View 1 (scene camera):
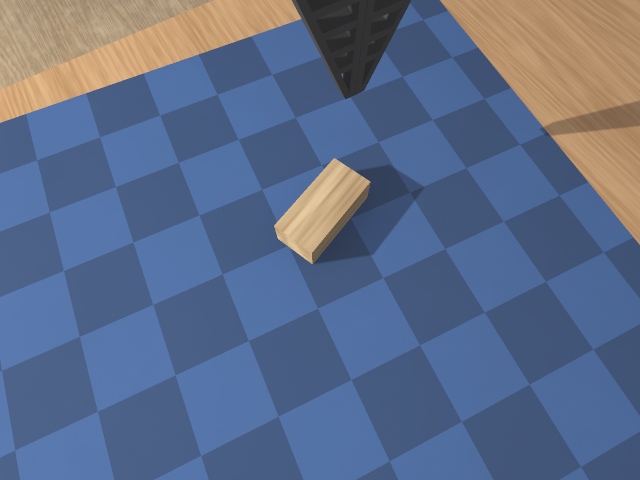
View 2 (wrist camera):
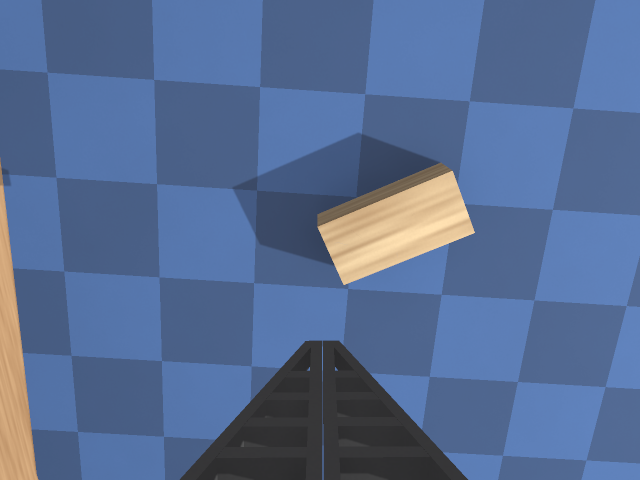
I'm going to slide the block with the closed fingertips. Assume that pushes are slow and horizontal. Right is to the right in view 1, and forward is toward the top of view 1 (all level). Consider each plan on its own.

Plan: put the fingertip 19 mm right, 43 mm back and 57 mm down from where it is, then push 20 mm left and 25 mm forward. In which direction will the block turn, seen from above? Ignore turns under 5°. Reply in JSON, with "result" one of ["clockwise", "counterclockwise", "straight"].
{"result": "counterclockwise"}

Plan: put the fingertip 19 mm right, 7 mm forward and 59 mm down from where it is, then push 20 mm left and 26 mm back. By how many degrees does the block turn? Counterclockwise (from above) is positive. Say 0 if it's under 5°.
0

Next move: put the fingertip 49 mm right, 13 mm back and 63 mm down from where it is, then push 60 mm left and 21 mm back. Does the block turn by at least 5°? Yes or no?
Yes

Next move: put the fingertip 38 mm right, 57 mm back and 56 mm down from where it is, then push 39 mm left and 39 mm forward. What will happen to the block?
It slides, and turns counterclockwise by about 30° (seen from above).

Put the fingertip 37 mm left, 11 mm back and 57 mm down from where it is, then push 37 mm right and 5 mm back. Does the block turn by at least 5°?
Yes.

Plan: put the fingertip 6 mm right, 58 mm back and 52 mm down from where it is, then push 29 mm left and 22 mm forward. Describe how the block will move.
It slides, and turns clockwise by about 40° (seen from above).

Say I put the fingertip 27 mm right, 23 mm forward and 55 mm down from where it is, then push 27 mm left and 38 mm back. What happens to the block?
It slides along with almost no turn.

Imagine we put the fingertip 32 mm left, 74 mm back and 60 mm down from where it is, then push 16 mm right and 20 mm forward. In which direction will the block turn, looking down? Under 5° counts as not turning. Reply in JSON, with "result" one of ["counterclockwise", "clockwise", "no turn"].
{"result": "counterclockwise"}

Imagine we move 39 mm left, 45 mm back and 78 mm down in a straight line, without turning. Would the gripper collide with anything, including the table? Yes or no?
Yes
